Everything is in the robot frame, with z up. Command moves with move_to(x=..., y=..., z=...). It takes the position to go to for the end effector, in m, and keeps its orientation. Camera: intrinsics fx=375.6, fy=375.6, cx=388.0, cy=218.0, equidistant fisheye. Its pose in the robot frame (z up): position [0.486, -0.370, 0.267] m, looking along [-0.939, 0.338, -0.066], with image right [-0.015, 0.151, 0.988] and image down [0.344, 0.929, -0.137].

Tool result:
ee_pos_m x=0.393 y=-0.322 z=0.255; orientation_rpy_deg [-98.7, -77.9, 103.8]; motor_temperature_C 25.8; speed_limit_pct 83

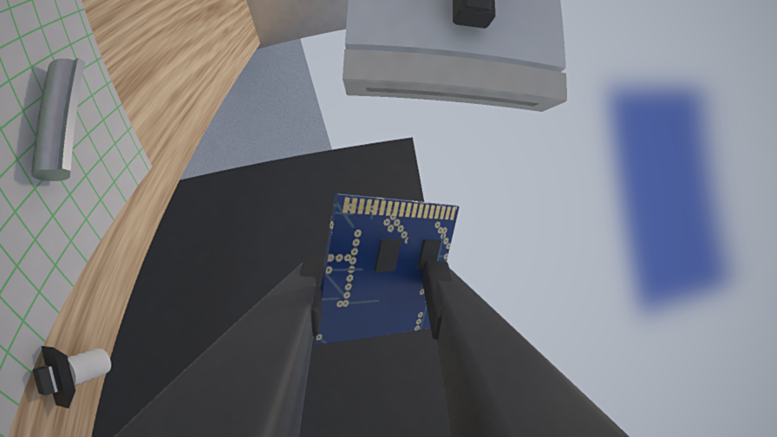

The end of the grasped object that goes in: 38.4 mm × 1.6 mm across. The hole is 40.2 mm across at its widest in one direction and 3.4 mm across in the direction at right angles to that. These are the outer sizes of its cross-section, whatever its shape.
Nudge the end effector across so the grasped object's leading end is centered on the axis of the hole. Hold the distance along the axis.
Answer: move_to(x=0.405, y=-0.323, z=0.266)
